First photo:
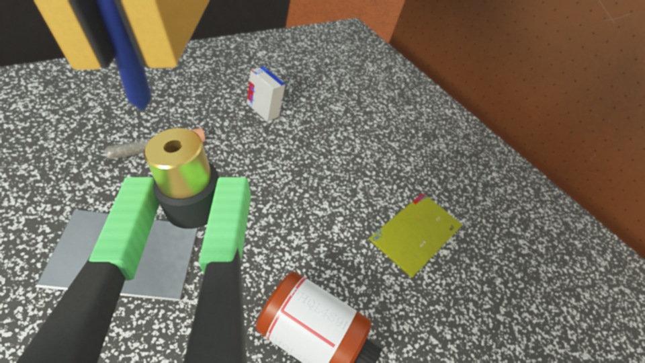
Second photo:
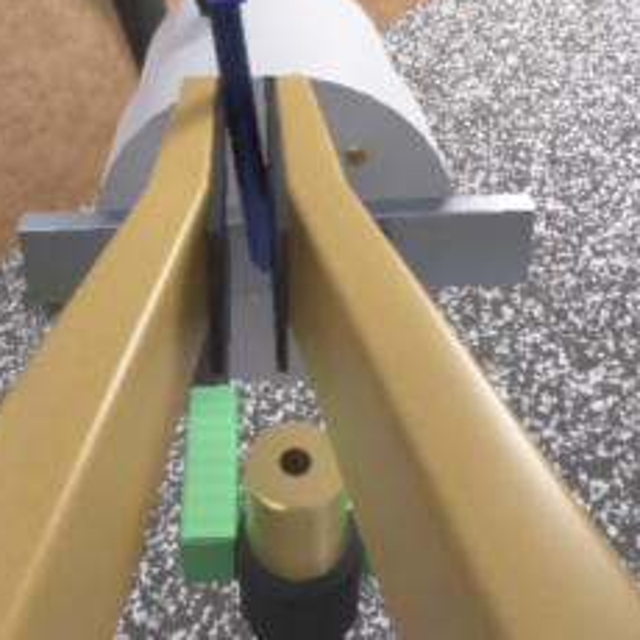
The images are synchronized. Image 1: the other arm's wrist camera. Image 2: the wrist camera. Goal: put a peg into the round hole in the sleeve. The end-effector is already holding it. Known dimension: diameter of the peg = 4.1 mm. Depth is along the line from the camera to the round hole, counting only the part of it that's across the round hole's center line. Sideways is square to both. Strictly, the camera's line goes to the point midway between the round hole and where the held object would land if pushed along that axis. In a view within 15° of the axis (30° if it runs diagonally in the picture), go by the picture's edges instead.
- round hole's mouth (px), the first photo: (172, 146)
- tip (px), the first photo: (142, 107)
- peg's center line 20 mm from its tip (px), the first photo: (112, 2)
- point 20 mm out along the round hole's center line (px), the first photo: (145, 76)
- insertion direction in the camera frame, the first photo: [0.00, 0.65, 0.76]
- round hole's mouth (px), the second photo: (295, 461)
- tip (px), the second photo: (266, 271)
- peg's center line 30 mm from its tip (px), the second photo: (234, 70)
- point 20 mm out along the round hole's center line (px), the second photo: (292, 334)
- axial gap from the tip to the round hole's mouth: 21.0 mm
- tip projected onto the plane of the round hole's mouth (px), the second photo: (270, 395)
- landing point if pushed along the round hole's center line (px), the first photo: (173, 181)
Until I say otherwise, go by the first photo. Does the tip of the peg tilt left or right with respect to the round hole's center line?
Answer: left
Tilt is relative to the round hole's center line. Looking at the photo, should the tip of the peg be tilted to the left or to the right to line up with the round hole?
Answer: To the right.
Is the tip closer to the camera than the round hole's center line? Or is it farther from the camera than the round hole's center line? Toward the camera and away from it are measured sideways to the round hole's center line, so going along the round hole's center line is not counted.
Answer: closer
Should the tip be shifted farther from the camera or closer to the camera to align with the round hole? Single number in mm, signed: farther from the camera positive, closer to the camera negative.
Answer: +11.2
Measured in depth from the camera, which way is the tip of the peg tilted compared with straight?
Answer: Away from the camera
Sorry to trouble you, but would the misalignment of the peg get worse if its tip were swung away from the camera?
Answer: Yes
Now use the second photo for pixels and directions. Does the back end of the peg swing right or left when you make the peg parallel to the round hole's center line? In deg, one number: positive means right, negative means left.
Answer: +6
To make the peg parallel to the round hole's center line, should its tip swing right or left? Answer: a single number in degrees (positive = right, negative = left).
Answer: -6
